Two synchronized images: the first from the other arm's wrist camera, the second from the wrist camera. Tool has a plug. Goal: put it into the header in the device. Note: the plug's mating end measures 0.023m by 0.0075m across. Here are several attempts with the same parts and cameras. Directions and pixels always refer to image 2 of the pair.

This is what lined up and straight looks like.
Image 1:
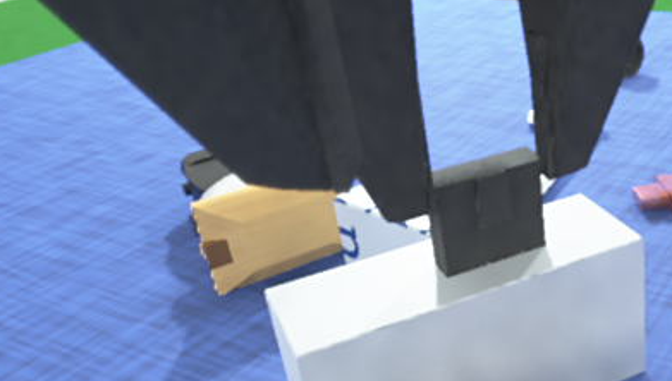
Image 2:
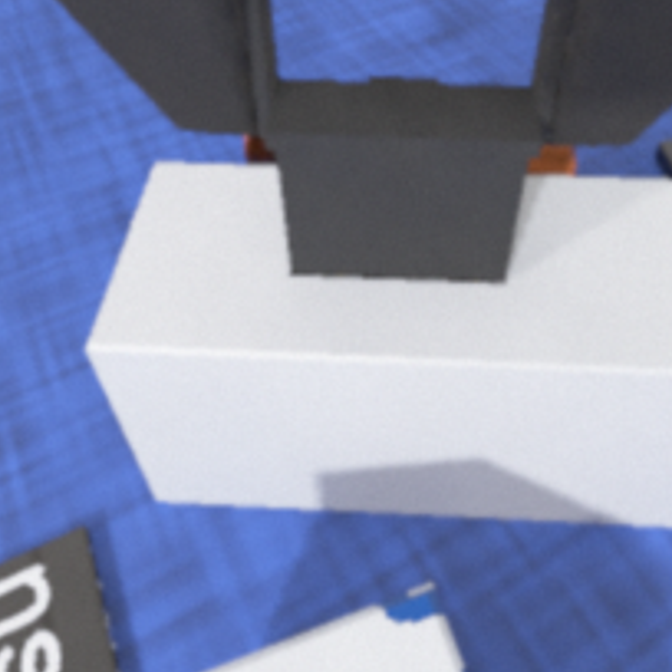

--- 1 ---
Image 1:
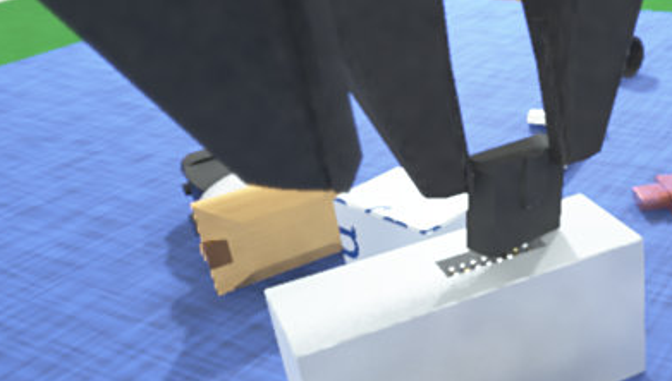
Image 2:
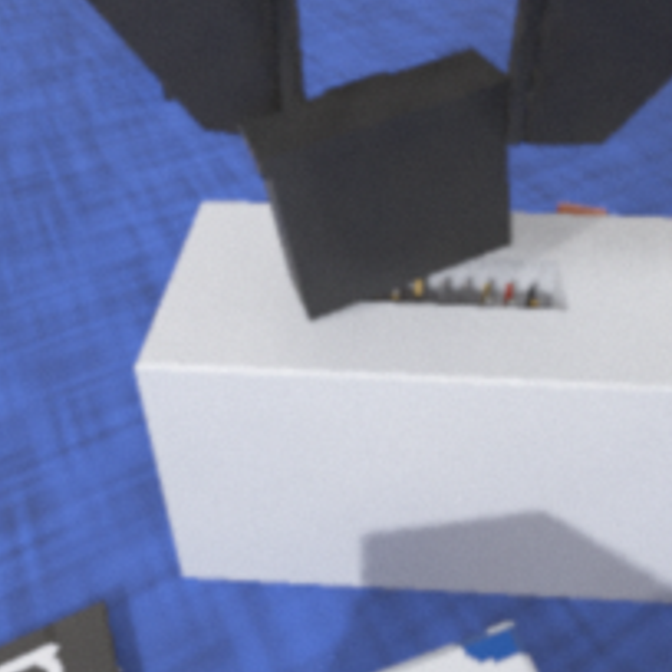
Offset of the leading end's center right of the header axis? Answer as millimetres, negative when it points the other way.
-6
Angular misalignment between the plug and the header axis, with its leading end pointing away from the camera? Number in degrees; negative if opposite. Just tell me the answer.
2
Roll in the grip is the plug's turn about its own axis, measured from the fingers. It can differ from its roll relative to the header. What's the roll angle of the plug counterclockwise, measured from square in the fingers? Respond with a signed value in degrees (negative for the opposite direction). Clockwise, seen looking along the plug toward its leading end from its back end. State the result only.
24
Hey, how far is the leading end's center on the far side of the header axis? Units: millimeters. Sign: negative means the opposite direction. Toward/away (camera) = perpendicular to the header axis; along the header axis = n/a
0
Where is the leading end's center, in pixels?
[400, 263]
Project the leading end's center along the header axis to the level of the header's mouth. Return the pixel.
[400, 276]
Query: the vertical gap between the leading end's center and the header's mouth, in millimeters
2 mm

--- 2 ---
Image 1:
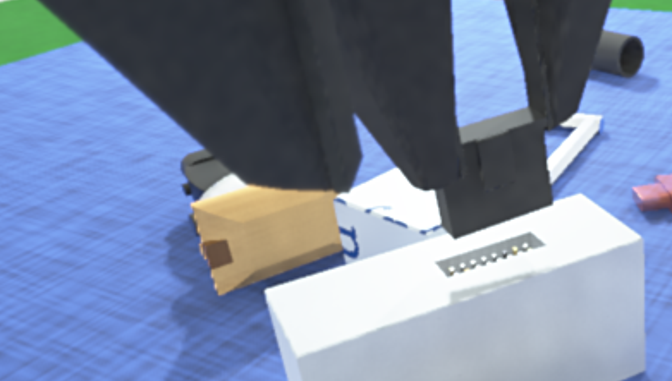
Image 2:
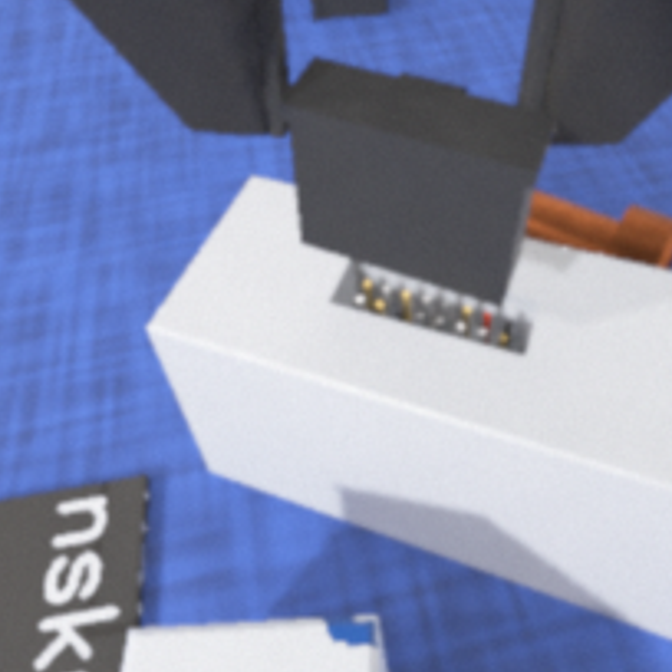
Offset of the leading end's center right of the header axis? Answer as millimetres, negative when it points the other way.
-2
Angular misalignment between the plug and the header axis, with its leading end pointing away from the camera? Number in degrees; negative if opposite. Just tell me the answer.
1
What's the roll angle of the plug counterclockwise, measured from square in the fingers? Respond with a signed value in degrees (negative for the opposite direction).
-19
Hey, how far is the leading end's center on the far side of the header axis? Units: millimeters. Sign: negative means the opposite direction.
1
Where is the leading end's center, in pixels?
[409, 251]
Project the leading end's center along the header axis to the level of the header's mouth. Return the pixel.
[411, 297]
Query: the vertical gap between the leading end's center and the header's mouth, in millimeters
8 mm

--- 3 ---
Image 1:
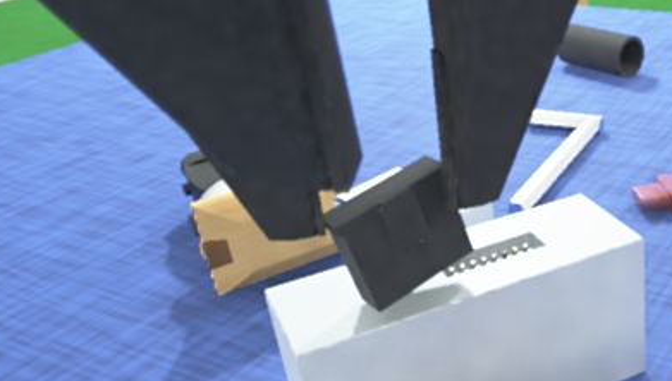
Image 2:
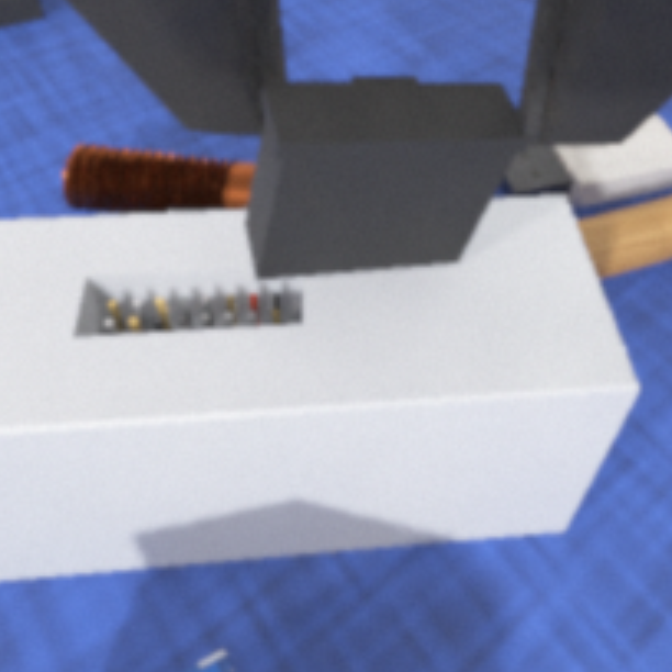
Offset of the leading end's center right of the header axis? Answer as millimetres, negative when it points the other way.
18
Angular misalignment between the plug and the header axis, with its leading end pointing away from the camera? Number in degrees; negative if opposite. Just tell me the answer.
3
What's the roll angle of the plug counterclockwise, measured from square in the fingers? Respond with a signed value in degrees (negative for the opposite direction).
19
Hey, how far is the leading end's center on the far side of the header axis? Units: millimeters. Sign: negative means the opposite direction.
3
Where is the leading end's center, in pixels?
[352, 245]
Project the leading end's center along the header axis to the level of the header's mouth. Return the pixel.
[352, 261]
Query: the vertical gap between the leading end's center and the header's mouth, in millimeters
3 mm
